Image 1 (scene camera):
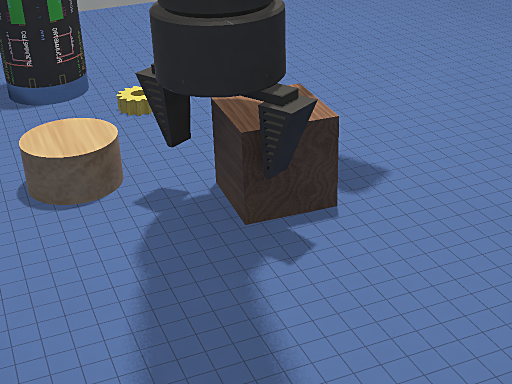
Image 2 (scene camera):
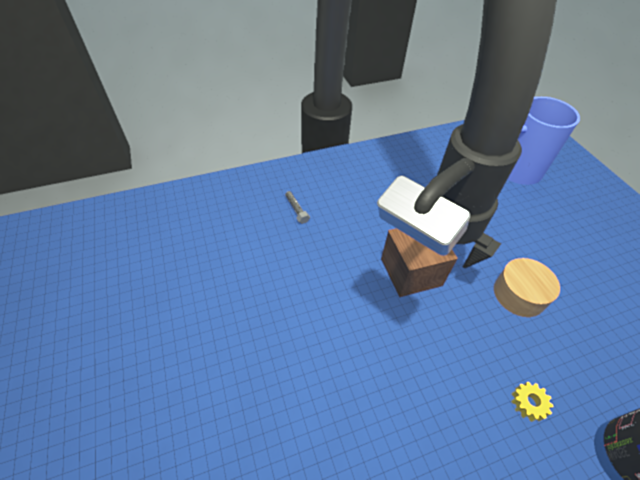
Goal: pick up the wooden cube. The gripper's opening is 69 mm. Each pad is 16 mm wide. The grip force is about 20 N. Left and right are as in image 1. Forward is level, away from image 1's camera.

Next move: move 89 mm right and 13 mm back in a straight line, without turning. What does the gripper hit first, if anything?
The wooden cube
